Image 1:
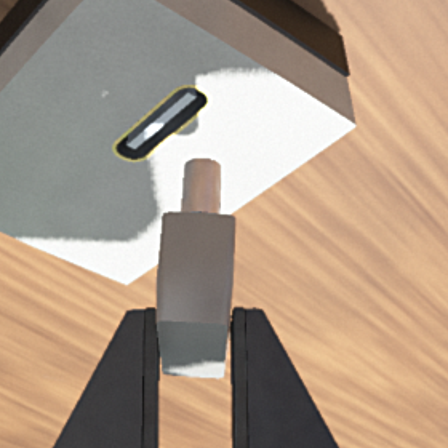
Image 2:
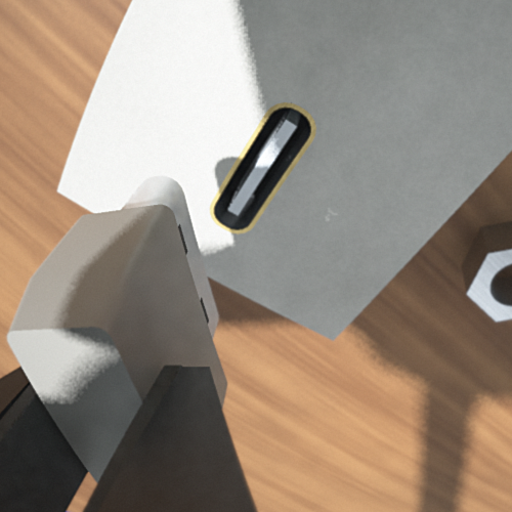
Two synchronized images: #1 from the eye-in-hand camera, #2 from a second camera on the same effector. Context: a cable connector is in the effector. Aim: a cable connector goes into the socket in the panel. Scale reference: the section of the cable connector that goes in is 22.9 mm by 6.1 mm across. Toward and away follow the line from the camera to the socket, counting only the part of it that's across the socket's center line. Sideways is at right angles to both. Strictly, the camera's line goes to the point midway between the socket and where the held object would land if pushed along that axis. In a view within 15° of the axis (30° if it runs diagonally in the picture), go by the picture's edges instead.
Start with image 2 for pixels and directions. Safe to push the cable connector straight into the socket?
Not yet. Tilt the cable connector's back end 6° away from the camera, pivoting on its leading end. Turn it 40° clockwise, as seen from its back end. Move the cable connector 5.0 mm right and 5.9 mm toward the camera. Then slide it straight in.
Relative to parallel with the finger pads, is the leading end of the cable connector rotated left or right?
left
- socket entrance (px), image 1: (160, 125)
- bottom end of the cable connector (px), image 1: (202, 195)
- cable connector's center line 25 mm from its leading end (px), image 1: (193, 333)
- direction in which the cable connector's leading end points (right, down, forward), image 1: [0.08, -0.83, 0.55]
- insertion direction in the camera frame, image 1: [0.02, -0.78, 0.62]
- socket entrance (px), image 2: (259, 172)
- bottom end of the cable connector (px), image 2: (179, 258)
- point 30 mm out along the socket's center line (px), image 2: (205, 310)
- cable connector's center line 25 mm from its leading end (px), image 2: (116, 405)
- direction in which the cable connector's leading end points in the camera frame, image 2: [-0.08, -0.50, 0.86]
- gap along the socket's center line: 17.8 mm
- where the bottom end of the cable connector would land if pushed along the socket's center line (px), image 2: (214, 188)
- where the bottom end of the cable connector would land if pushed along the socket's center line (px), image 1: (201, 117)
